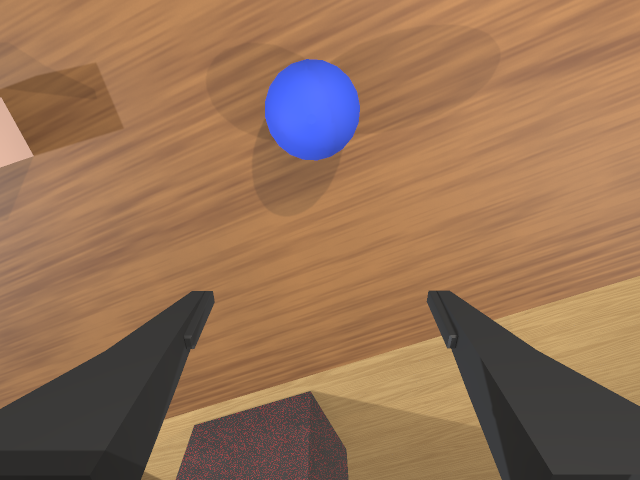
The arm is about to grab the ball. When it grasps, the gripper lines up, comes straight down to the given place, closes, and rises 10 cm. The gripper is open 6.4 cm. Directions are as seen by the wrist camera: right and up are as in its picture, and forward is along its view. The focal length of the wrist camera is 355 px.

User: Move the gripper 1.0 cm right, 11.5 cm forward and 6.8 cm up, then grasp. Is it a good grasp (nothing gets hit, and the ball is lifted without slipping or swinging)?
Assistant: No.
